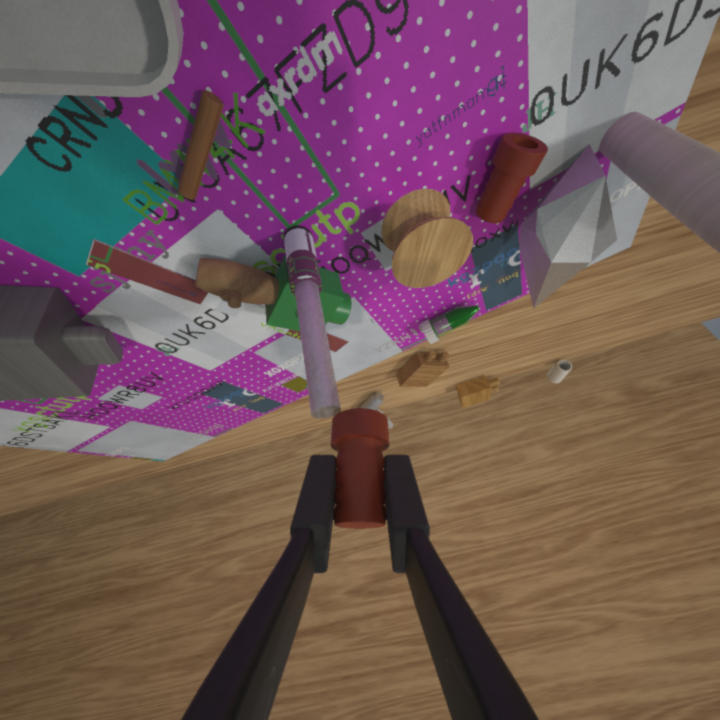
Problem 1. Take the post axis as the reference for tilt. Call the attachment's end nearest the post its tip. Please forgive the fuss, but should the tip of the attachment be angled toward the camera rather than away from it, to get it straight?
Yes
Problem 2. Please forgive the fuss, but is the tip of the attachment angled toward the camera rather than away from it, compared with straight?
No
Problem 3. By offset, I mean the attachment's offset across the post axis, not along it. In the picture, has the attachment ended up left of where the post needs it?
No
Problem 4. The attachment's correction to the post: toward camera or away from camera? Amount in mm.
Toward camera, 3.3 mm.
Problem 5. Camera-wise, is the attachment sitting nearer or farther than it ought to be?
farther
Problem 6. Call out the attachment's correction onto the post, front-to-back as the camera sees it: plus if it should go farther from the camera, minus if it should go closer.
-3.3 mm
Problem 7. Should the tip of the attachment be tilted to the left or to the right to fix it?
The tip should be tilted to the left.
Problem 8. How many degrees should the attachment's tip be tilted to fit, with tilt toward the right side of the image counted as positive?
-12°
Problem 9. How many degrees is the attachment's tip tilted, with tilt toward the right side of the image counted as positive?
12°
